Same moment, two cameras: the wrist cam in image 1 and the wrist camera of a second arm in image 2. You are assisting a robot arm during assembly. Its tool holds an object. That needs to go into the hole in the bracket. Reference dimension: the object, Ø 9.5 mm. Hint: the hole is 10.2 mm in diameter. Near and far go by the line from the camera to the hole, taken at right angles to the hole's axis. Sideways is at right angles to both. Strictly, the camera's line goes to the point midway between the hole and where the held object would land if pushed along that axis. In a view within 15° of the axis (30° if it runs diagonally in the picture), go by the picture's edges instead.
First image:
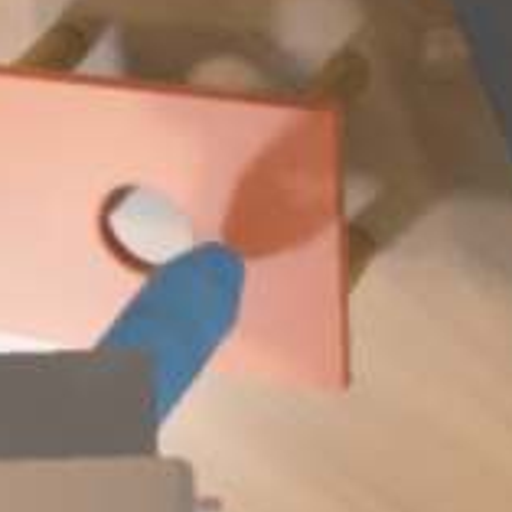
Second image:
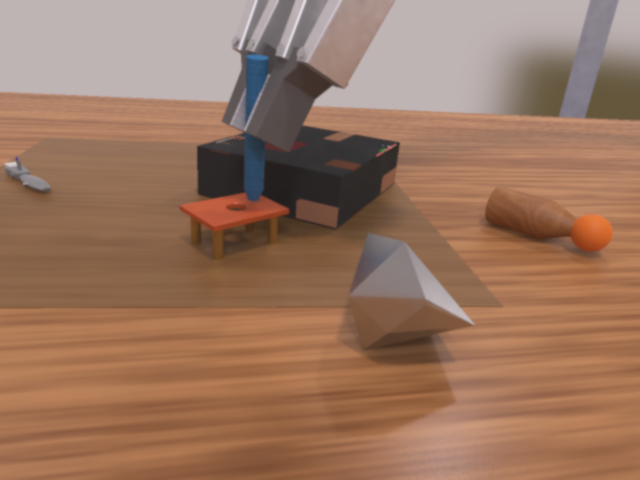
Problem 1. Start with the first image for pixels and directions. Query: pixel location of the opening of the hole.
(144, 231)
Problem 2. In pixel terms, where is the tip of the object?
(220, 265)
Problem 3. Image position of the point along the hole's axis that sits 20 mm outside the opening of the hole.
(54, 337)
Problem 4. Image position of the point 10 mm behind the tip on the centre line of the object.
(172, 327)
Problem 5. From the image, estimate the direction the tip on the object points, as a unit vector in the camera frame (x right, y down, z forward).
[0.49, -0.65, 0.58]
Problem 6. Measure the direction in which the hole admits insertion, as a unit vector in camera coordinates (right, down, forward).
[0.44, -0.58, 0.69]
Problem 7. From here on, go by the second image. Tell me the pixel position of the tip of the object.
(253, 198)
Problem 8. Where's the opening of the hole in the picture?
(236, 206)
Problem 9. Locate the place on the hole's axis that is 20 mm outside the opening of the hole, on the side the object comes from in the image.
(237, 167)
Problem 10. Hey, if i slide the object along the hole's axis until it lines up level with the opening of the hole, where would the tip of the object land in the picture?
(253, 204)
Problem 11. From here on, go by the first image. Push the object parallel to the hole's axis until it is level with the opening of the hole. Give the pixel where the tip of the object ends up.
(231, 250)
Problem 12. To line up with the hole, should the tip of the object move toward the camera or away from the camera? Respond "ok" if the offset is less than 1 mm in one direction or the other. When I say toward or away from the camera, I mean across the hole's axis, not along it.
Away
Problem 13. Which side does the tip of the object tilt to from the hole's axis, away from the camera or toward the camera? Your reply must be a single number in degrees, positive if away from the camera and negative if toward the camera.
-8
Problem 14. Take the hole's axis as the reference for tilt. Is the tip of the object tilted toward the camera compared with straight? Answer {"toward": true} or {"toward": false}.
{"toward": true}
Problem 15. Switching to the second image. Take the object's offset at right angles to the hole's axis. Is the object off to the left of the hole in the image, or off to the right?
It's off to the right.
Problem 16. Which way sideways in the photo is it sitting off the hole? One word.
right
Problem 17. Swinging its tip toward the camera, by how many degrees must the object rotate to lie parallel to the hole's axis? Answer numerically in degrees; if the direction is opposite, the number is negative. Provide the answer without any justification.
8
